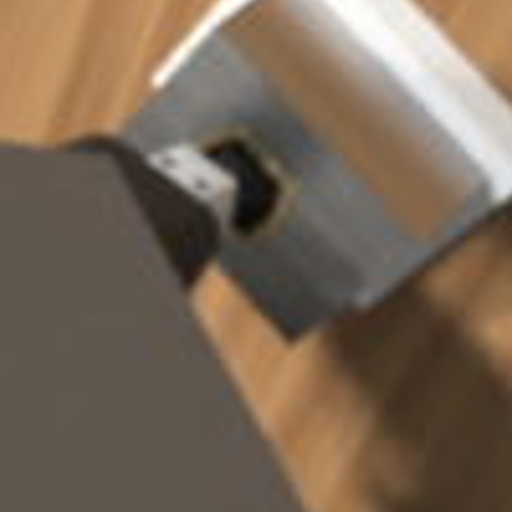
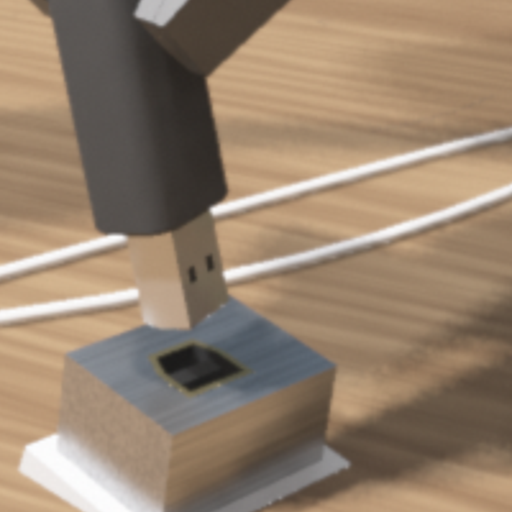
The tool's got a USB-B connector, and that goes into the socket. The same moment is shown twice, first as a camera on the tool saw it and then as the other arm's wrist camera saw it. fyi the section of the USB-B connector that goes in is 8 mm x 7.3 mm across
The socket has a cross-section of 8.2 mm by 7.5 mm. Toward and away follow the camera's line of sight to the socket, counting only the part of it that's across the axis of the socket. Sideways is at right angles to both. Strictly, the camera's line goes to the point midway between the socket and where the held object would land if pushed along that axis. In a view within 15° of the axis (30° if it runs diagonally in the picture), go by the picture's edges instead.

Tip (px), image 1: (190, 196)
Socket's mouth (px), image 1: (237, 183)
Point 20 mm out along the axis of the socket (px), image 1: (109, 293)
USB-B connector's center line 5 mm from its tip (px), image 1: (166, 207)
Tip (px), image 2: (184, 315)
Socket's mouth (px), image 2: (195, 366)
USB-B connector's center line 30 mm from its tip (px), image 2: (132, 58)
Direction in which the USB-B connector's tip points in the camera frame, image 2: [0.18, 0.97, 0.18]
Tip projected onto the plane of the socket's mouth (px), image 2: (178, 365)
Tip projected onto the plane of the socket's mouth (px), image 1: (231, 162)
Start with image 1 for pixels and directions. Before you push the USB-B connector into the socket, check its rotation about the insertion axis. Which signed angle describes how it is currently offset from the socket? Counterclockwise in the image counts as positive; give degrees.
+15°
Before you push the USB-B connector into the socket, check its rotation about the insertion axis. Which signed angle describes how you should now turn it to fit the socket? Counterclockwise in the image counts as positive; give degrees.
-15°
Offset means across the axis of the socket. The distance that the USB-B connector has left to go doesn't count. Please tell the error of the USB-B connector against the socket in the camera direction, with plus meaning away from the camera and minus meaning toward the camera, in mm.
-1 mm
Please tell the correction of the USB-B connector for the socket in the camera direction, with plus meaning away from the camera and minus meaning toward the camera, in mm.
+1 mm
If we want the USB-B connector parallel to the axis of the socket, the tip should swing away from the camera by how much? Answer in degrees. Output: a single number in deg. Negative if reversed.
-19
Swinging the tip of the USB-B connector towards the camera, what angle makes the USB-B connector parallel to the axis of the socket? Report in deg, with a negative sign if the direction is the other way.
19
